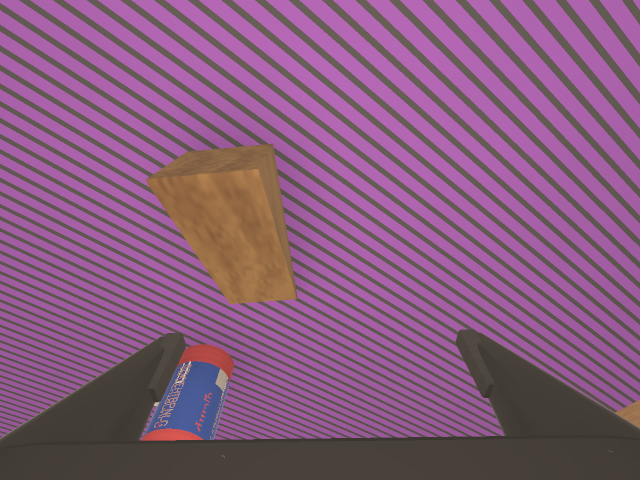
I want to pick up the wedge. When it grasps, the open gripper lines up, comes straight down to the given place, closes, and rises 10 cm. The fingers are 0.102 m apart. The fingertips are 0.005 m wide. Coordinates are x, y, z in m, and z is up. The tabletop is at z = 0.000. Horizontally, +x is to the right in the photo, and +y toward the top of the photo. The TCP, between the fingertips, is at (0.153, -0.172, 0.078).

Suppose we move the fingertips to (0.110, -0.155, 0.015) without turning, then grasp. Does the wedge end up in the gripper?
Yes
